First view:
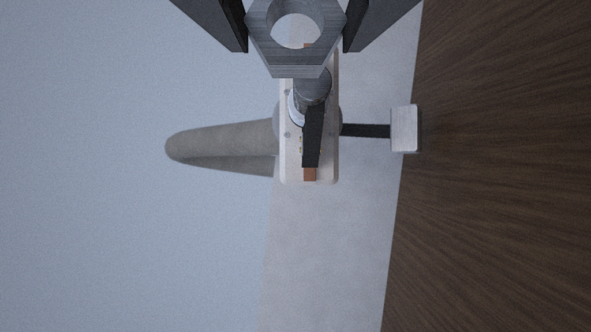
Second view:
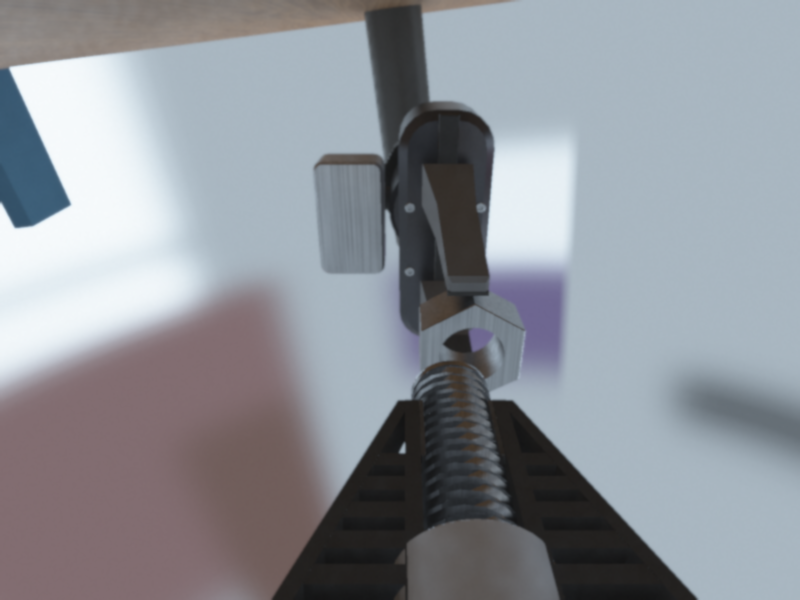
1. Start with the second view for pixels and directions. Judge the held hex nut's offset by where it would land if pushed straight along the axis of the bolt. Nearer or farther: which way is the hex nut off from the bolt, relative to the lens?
Farther
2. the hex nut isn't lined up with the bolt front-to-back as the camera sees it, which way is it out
back, away from the camera
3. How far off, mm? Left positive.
-8 mm
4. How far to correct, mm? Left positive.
8 mm
